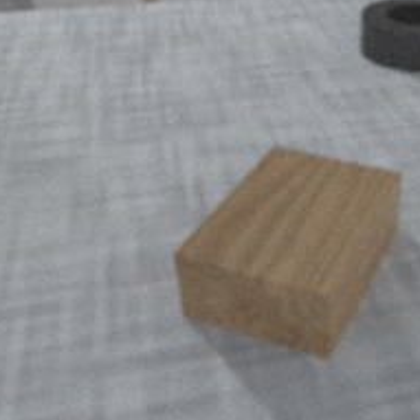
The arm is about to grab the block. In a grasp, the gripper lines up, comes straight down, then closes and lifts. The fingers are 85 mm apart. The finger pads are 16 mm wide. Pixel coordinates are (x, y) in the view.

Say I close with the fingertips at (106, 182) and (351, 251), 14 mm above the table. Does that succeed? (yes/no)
no
